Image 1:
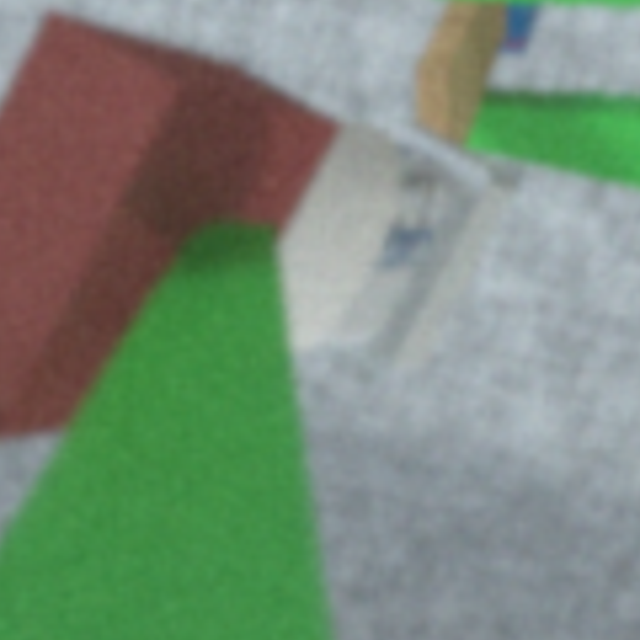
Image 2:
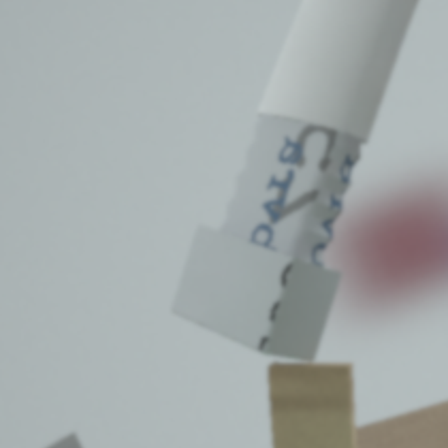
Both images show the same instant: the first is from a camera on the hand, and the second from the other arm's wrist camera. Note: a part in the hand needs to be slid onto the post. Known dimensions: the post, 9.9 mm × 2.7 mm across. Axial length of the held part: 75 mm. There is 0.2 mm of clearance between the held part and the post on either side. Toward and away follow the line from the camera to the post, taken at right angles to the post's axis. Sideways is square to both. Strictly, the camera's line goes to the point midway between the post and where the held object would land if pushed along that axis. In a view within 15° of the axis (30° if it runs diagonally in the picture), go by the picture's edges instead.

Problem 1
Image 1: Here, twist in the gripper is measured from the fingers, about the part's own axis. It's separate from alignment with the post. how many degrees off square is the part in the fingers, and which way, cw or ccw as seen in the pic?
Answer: 27° cw

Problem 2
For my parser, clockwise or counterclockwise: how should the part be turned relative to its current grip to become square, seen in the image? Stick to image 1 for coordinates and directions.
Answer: counterclockwise

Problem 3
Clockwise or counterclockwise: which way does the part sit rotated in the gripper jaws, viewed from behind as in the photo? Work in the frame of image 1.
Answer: Clockwise

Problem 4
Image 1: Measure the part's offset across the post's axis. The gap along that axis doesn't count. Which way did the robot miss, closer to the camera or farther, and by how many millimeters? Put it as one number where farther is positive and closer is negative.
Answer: +8.5 mm

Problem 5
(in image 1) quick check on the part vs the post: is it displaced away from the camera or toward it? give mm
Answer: away from the camera, 8.5 mm

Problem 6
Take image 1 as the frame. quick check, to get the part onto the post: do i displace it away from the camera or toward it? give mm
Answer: toward the camera, 8.5 mm

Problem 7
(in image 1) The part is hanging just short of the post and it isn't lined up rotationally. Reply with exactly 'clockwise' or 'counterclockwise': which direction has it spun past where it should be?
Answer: clockwise

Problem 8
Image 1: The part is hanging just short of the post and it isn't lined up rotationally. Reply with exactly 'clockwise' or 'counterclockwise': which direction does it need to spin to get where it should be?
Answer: counterclockwise

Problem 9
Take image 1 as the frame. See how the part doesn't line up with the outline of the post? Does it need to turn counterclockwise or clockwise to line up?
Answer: counterclockwise

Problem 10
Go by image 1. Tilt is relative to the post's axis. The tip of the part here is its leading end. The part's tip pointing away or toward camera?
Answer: away

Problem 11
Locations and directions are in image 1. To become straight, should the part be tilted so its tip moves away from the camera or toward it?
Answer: It should be tilted so its tip moves toward the camera.

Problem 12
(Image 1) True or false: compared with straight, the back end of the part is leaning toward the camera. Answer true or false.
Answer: true

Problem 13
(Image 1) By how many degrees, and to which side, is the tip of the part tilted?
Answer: 13° to the right

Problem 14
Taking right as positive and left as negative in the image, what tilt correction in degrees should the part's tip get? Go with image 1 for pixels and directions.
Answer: -13°
